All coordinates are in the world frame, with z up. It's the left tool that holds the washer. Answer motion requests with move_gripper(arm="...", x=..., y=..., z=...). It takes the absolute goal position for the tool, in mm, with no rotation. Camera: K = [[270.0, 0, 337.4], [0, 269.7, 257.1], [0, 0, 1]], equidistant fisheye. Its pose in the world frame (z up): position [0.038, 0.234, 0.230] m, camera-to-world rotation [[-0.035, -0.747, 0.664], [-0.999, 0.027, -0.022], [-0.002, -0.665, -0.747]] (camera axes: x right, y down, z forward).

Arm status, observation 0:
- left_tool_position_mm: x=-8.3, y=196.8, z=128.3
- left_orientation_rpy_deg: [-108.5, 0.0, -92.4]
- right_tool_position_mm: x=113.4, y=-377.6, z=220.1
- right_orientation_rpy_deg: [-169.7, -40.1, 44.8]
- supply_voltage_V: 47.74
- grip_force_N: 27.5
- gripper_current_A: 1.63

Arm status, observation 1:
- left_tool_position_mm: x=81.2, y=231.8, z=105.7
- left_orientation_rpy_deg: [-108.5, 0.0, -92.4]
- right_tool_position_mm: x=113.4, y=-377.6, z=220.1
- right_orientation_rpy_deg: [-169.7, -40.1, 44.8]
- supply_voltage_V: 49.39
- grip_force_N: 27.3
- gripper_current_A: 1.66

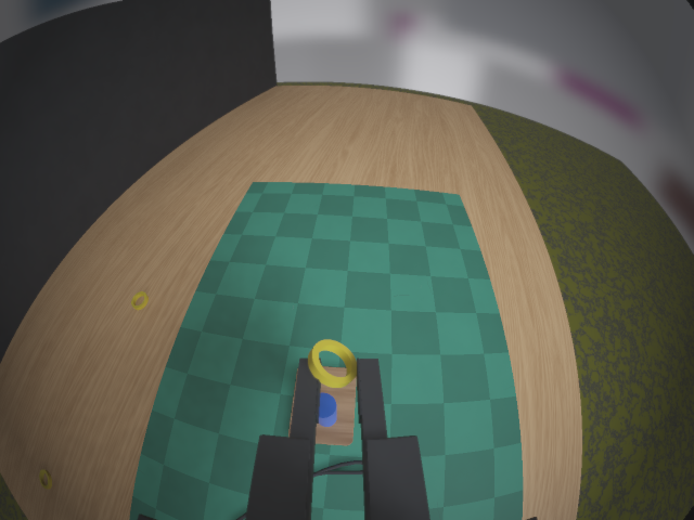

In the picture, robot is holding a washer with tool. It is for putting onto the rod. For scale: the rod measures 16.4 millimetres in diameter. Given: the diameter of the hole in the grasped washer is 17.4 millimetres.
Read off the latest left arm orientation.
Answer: [-108.5, 0.0, -92.4]
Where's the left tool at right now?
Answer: x=81.2, y=231.8, z=105.7
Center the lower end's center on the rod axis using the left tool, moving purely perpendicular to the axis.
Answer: move_gripper(arm="left", x=70.7, y=237.9, z=105.7)
